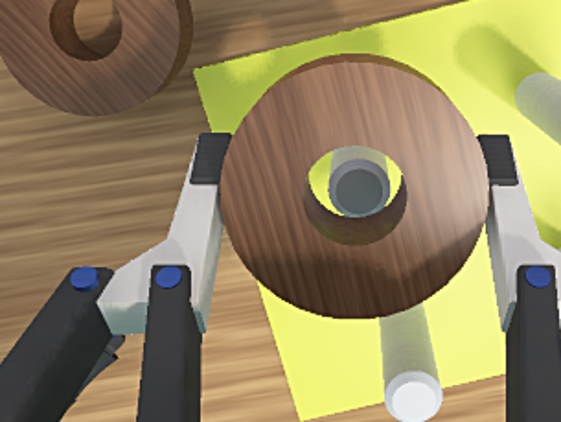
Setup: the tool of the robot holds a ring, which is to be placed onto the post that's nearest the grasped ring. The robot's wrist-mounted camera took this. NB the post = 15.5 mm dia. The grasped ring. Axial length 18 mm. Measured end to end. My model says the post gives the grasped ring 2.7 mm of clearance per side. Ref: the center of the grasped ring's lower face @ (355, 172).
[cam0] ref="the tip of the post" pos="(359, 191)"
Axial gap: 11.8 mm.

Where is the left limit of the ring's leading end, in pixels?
(235, 173)

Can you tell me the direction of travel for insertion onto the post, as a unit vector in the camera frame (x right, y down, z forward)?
[-0.03, -0.23, 0.97]

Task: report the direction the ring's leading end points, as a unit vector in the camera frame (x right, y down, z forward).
[-0.03, -0.23, 0.97]

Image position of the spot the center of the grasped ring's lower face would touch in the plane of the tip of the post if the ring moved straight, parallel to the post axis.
(355, 160)

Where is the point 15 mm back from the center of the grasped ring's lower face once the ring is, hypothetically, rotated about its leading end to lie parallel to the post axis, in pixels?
(355, 192)

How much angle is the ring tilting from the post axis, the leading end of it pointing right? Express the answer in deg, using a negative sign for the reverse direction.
0

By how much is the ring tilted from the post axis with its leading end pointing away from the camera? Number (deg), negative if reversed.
0

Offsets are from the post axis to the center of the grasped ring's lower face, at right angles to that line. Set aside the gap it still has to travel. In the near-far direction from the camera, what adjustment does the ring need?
Move it farther from the camera.

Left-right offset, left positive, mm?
0.9 mm
